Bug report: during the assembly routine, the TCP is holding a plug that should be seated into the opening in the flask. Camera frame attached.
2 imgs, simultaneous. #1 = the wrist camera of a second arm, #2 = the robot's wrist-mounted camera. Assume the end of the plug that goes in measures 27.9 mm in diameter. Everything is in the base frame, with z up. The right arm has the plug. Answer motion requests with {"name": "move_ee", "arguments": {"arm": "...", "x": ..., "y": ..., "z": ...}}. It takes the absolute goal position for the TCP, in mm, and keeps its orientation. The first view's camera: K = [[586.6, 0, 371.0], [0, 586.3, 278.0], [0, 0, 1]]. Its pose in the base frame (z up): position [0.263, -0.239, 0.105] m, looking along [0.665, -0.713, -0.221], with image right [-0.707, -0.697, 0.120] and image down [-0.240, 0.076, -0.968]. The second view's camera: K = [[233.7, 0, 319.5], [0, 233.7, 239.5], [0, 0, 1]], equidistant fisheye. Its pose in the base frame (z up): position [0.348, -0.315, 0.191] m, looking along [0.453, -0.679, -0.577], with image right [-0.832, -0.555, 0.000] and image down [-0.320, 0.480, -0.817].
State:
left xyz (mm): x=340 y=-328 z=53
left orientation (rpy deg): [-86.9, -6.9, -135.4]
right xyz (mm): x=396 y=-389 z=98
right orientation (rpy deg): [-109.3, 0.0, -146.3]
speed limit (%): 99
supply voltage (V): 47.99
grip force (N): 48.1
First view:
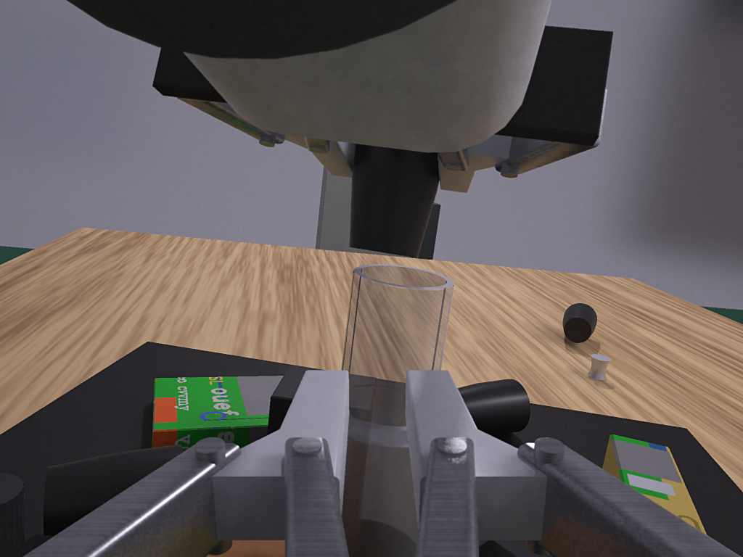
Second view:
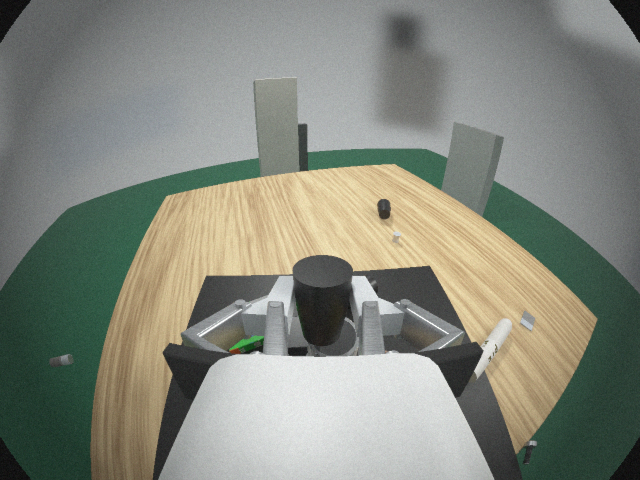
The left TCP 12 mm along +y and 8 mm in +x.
{"name": "move_ee", "arguments": {"arm": "left", "x": 348, "y": -316, "z": 53}}
